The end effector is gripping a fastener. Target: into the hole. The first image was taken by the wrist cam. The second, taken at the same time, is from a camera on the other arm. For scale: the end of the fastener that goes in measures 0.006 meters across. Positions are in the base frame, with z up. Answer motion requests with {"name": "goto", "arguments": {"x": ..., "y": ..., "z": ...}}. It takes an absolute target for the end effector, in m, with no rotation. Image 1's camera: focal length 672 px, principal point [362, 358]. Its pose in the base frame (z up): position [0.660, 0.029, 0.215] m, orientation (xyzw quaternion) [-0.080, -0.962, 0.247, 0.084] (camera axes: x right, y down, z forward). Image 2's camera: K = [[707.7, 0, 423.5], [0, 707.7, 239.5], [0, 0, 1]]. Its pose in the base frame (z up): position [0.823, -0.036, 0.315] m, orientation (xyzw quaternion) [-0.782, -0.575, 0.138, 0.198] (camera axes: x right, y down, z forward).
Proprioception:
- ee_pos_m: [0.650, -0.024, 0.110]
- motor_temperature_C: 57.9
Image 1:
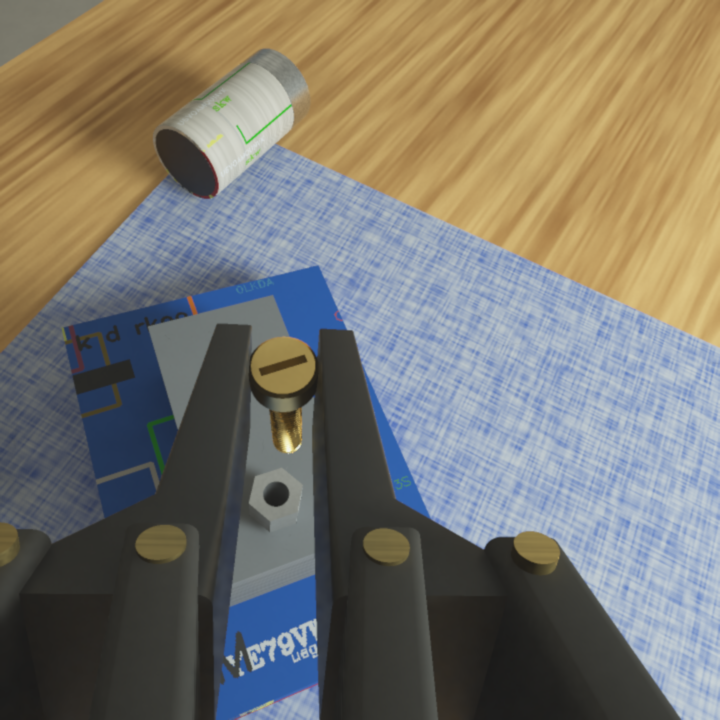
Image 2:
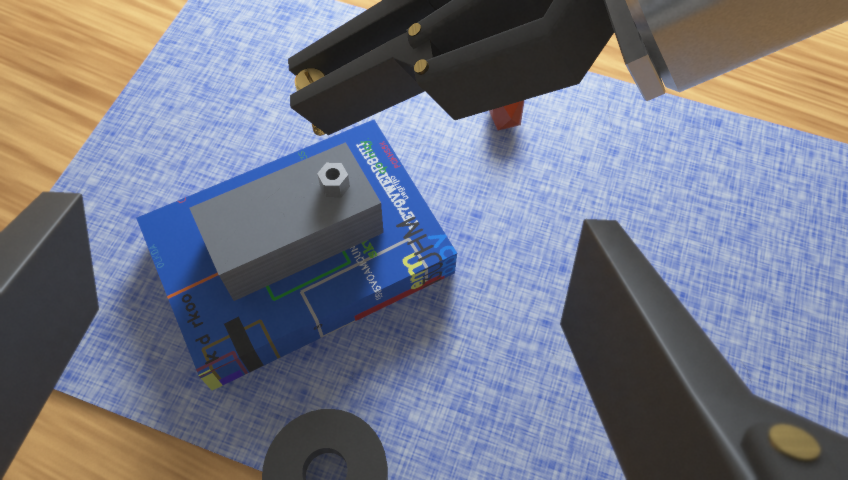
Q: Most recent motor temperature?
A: 57.9 C
